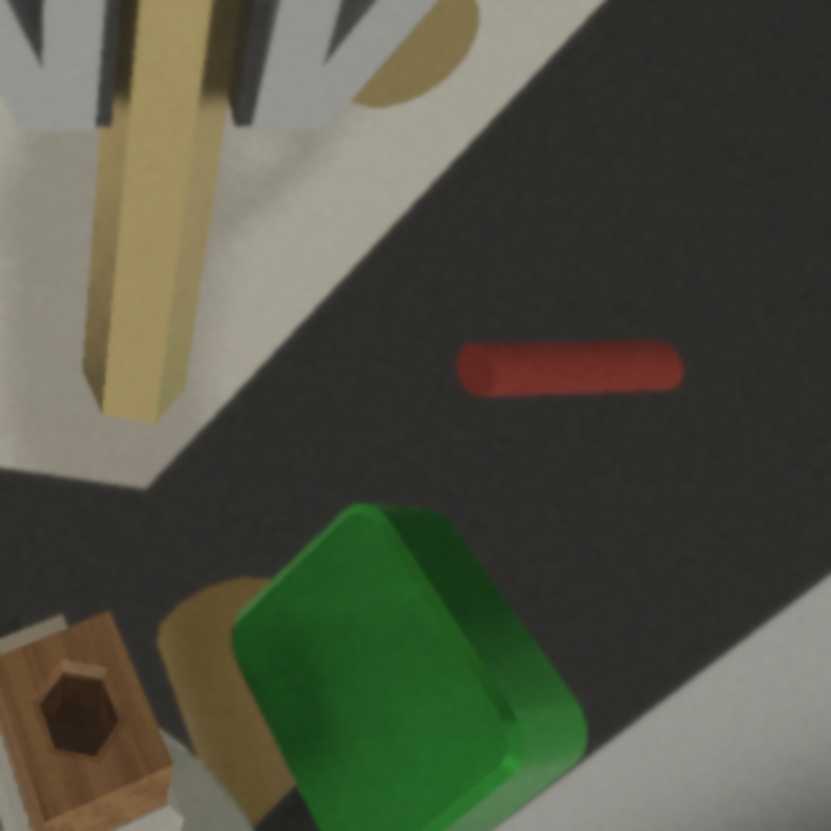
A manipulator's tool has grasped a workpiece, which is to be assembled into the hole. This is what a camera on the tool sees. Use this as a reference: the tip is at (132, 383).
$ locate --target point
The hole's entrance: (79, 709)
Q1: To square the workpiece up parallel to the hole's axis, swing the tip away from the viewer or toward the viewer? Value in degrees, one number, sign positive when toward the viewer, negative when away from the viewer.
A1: -2
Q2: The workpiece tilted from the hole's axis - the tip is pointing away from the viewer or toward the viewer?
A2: Toward
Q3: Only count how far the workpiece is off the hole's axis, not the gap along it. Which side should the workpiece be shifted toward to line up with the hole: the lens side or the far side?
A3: the far side
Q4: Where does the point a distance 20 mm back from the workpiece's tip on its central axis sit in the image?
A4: (153, 192)
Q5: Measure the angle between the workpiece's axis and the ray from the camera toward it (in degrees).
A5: 36 degrees
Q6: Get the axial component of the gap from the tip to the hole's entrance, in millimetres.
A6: 59 mm
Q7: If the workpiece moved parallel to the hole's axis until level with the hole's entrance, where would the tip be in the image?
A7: (96, 722)
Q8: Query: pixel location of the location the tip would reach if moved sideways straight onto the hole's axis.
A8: (108, 369)
